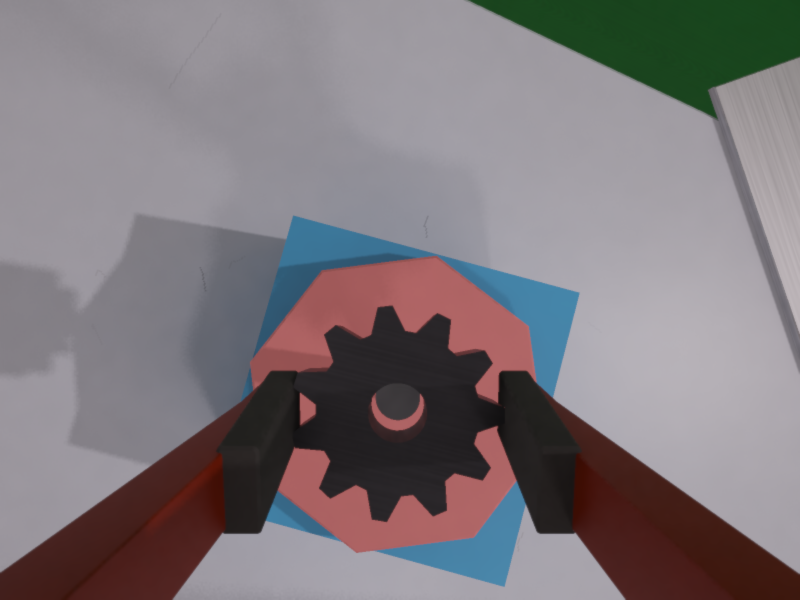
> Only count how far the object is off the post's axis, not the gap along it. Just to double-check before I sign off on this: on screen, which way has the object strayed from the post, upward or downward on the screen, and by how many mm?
Downward, 0.7 mm
